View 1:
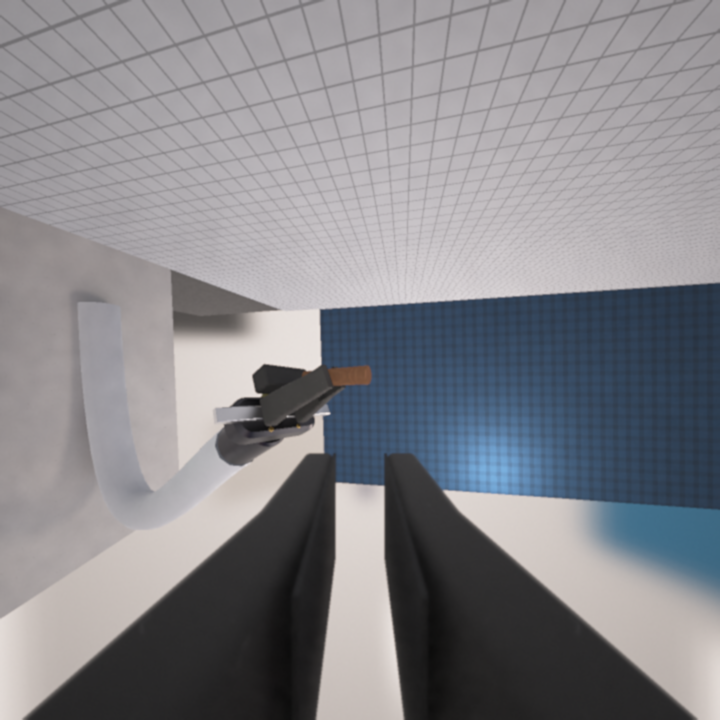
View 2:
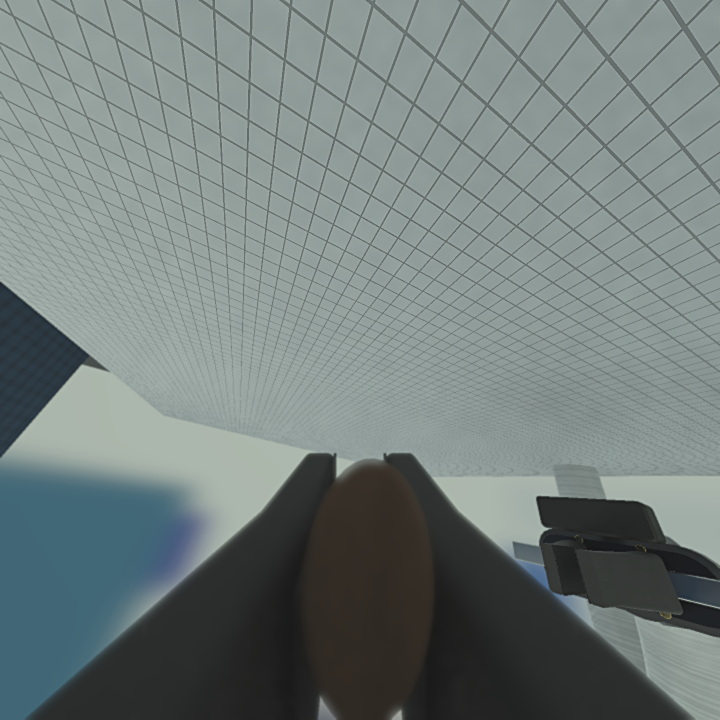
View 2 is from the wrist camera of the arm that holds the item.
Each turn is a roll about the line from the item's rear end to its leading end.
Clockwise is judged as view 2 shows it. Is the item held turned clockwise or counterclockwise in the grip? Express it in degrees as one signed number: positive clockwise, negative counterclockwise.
5
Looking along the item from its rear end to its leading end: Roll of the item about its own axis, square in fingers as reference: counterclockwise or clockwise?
clockwise
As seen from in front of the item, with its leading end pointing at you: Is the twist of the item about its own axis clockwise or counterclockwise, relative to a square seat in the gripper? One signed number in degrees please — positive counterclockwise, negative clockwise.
5
